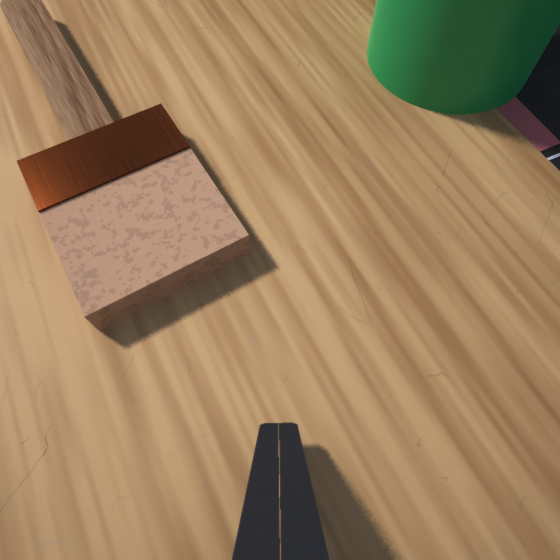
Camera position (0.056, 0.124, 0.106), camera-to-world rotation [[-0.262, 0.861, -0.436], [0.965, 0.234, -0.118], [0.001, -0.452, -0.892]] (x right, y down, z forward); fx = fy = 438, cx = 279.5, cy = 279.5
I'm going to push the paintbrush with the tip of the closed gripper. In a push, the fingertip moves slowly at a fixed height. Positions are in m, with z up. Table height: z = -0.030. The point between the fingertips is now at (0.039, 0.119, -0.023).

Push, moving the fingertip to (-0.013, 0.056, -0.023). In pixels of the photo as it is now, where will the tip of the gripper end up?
(143, 231)

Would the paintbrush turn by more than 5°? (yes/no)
no

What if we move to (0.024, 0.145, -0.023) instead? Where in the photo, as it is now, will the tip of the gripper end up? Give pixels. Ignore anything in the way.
(378, 401)

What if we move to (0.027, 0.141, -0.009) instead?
(371, 399)
